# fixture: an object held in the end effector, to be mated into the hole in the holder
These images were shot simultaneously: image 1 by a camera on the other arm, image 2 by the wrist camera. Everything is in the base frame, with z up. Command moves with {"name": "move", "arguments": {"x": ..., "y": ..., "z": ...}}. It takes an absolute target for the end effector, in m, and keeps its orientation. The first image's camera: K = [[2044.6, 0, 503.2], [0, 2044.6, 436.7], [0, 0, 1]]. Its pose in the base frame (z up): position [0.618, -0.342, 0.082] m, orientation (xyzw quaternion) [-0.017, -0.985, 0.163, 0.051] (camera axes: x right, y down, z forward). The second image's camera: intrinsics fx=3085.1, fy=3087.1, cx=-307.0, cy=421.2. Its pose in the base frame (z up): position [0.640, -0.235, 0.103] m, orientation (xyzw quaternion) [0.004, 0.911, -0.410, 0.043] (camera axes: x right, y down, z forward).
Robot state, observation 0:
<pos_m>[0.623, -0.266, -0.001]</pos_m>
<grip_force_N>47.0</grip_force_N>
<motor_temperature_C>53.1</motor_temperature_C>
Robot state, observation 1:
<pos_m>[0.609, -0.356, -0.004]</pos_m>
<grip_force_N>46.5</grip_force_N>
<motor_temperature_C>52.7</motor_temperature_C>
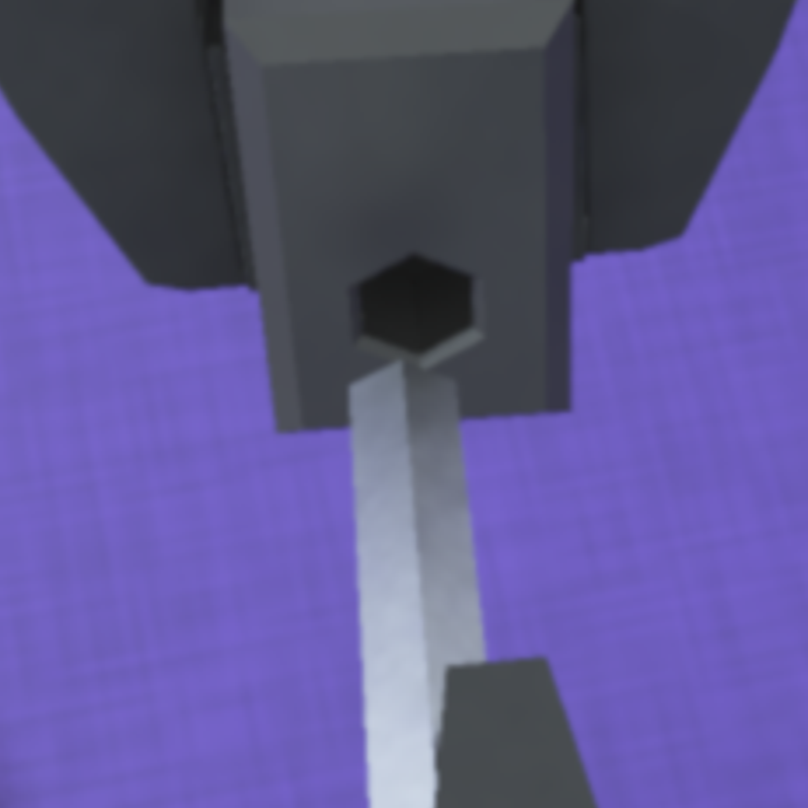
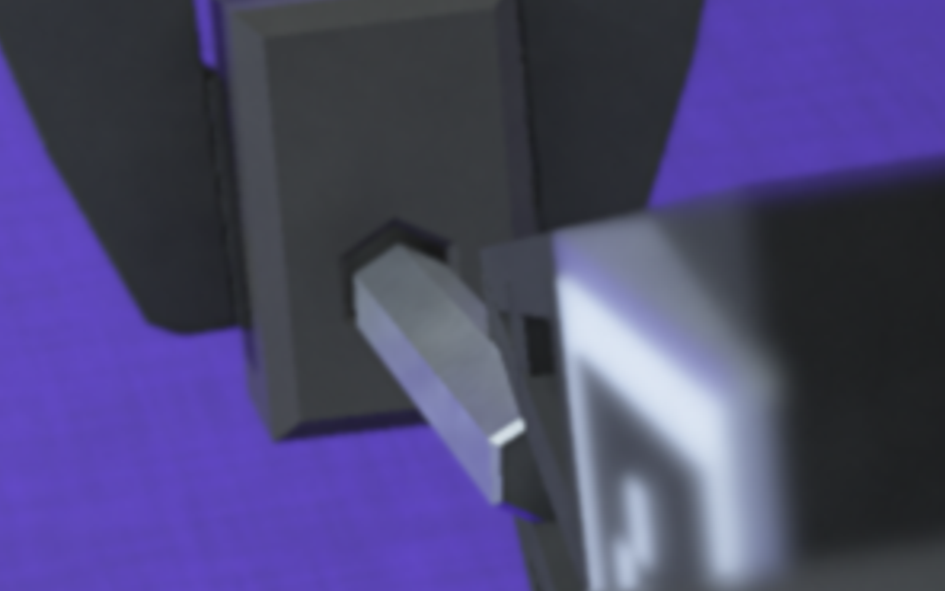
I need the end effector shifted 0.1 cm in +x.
{"name": "move", "arguments": {"x": 0.610, "y": -0.356, "z": -0.004}}
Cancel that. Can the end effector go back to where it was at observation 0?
{"name": "move", "arguments": {"x": 0.623, "y": -0.266, "z": -0.001}}
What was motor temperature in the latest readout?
52.7 C
